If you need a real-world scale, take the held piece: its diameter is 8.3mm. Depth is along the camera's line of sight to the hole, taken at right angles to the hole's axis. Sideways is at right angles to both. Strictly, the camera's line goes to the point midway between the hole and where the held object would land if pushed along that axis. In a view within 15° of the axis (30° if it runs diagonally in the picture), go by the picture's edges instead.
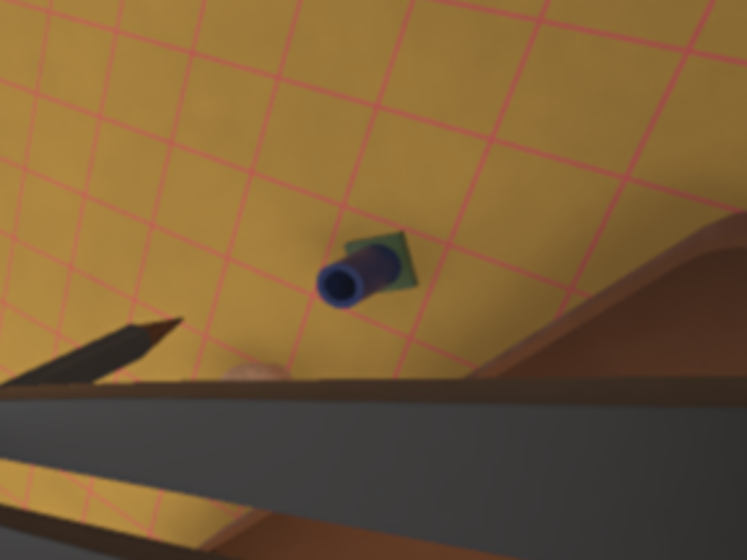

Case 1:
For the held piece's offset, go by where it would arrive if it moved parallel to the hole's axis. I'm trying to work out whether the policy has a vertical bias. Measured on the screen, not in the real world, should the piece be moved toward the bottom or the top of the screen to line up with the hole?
Bottom
